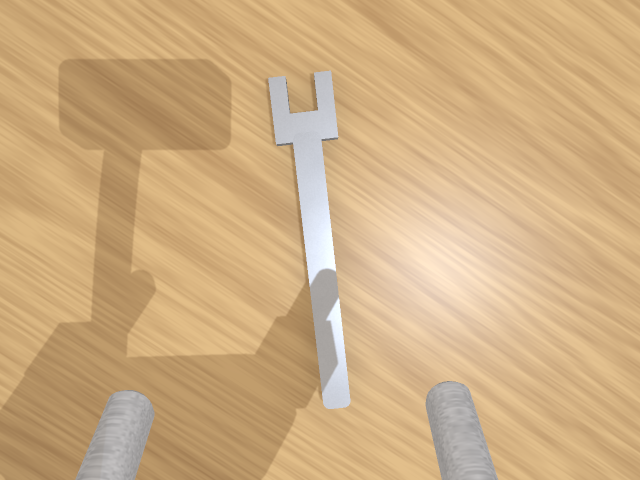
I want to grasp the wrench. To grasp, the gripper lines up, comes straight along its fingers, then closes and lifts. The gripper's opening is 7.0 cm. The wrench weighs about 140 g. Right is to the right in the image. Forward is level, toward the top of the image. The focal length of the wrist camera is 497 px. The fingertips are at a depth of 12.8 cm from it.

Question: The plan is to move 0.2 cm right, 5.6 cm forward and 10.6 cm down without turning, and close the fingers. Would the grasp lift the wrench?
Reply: Yes.

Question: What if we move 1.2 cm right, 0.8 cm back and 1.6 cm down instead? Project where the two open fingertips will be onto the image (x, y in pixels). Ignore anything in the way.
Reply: (214, 407) and (453, 401)

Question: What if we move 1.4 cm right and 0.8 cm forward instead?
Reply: (207, 375) and (479, 367)

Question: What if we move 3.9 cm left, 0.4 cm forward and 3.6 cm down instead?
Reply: (73, 347) and (285, 341)

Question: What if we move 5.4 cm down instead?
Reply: (203, 344) and (394, 339)

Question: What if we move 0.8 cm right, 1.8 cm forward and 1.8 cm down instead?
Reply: (199, 318) and (439, 311)

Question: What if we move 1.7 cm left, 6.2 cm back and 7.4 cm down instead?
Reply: (178, 477) and (346, 473)

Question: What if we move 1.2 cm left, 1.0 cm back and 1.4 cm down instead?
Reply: (130, 417) and (372, 411)

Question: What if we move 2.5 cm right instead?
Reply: (252, 403) and (523, 396)
